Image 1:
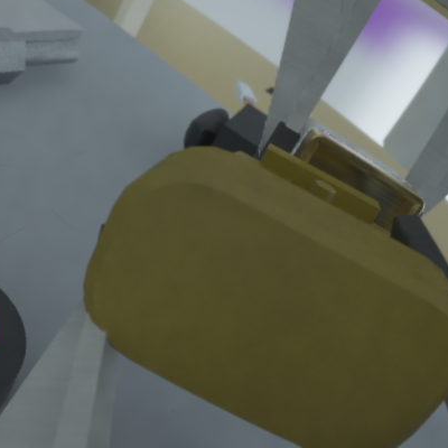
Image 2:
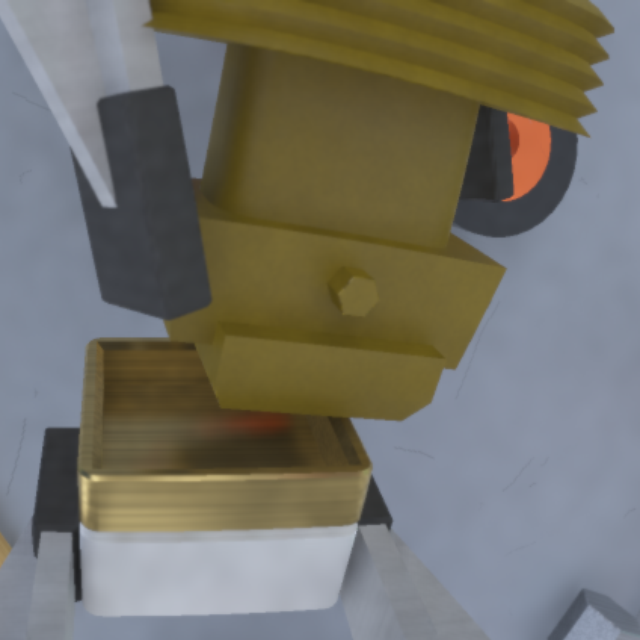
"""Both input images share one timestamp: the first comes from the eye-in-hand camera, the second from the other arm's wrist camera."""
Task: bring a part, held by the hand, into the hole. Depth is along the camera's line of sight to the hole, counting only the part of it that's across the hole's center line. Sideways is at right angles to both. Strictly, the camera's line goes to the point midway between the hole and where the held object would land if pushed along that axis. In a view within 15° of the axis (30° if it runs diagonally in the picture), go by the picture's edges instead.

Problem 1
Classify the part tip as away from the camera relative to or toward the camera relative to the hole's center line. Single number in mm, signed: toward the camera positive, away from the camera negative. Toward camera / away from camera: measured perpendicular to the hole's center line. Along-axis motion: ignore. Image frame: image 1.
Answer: 6

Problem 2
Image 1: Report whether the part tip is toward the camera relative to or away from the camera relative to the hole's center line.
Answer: Toward

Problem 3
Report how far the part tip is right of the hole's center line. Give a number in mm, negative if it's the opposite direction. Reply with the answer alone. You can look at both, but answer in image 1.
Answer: -9

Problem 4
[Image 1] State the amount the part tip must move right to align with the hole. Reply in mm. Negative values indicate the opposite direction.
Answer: 9

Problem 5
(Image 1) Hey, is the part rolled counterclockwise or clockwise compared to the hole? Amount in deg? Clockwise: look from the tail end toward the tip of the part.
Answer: Counterclockwise, 4 degrees

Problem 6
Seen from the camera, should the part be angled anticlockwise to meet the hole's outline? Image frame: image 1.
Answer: No

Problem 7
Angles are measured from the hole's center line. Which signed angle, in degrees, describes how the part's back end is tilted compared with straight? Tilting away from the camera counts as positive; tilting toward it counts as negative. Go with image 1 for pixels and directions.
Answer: -5°

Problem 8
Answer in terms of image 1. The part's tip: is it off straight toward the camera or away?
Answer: Away, by 5°.

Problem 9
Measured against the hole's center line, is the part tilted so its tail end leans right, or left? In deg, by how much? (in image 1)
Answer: Left, 7 degrees

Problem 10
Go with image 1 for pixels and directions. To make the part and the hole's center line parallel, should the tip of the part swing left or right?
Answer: Left

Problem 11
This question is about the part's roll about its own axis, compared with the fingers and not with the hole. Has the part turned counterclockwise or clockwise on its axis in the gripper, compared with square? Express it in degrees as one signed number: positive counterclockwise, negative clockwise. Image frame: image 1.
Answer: -27

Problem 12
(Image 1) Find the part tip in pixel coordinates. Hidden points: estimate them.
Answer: (296, 218)

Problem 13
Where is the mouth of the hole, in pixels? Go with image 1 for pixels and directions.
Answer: (336, 225)

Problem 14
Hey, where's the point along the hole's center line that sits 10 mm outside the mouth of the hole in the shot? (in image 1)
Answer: (343, 241)

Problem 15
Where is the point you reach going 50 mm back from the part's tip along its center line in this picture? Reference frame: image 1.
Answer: (276, 325)

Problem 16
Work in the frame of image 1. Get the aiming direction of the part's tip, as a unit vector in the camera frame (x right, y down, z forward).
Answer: [0.23, -0.25, 0.94]

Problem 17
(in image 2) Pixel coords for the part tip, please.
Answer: (287, 369)

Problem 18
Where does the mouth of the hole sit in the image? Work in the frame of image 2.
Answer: (214, 395)

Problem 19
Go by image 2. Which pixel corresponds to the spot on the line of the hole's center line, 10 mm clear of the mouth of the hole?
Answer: (220, 324)

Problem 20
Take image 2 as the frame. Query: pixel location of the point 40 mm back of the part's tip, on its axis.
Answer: (358, 61)

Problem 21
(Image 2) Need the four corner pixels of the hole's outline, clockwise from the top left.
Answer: (103, 344), (297, 344), (351, 460), (101, 463)

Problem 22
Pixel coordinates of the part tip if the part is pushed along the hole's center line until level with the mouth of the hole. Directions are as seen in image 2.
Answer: (285, 383)

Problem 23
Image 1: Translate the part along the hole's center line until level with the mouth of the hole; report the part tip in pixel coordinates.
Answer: (295, 215)

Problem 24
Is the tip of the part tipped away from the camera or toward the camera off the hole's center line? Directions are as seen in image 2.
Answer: Toward
